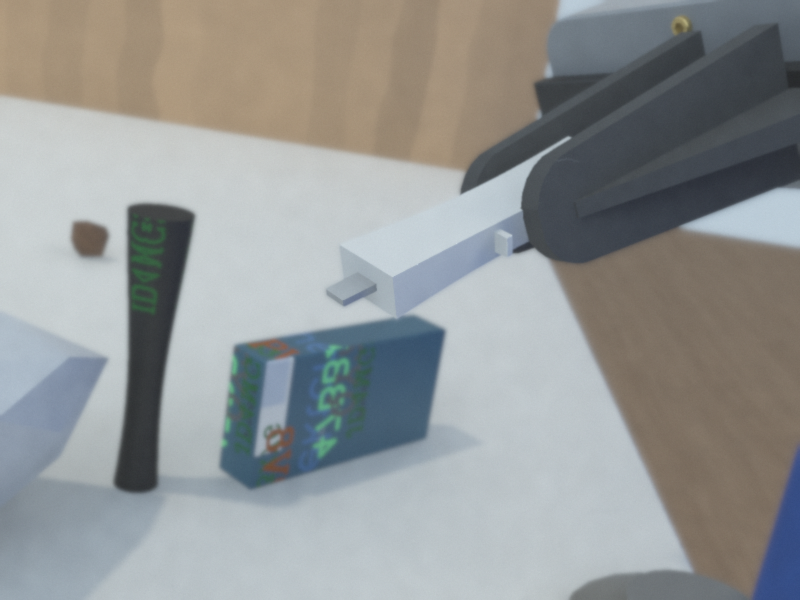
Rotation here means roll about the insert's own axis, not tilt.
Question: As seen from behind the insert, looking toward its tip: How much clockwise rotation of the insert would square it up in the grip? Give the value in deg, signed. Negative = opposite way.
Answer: 18

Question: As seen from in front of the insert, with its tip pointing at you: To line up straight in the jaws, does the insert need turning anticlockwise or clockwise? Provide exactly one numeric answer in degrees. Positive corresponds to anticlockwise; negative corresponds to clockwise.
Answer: 18

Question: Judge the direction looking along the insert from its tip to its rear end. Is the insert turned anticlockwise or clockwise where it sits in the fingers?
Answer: Clockwise

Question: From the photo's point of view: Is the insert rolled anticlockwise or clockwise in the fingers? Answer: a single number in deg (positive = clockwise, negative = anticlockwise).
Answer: 18
